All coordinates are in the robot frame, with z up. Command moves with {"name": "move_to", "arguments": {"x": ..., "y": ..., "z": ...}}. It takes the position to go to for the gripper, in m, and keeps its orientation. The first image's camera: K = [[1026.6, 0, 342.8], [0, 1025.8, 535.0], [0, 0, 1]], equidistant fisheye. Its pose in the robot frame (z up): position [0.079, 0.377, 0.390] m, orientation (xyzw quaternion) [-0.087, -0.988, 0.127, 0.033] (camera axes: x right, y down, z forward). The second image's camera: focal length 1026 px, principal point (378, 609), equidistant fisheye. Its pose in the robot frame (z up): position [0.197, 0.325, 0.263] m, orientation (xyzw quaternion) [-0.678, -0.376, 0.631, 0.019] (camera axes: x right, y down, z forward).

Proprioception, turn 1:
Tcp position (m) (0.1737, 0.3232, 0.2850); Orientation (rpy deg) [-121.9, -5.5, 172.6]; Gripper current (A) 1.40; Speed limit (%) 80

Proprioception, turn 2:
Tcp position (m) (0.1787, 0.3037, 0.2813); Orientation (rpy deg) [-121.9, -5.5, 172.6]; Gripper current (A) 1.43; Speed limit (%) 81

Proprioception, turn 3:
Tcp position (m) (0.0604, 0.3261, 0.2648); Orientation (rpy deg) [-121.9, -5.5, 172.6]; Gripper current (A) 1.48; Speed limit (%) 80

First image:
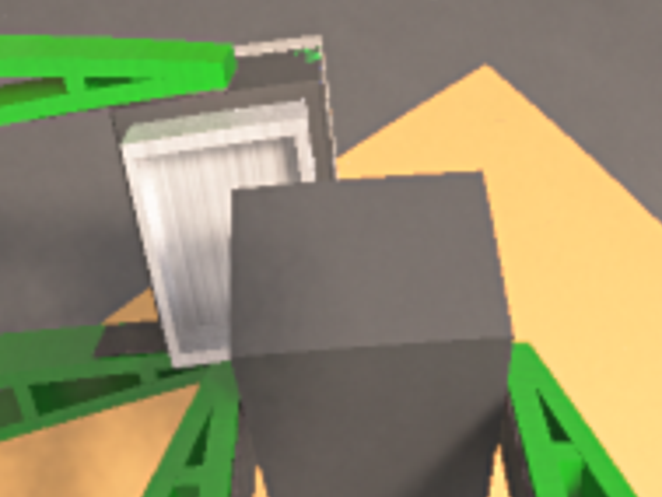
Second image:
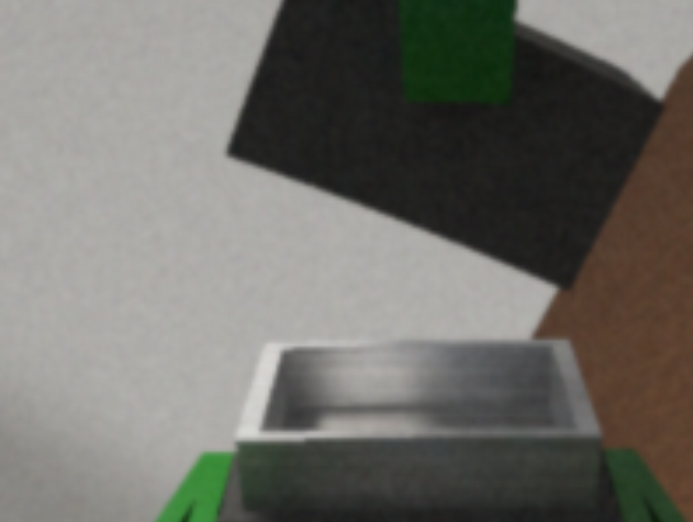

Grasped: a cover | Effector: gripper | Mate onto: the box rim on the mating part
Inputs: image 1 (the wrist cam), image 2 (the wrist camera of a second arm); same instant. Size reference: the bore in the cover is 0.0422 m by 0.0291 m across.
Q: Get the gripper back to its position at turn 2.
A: {"name": "move_to", "arguments": {"x": 0.1787, "y": 0.3037, "z": 0.2813}}
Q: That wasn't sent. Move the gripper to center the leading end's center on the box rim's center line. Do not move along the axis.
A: {"name": "move_to", "arguments": {"x": 0.0803, "y": 0.3249, "z": 0.2613}}
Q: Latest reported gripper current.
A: 1.48 A
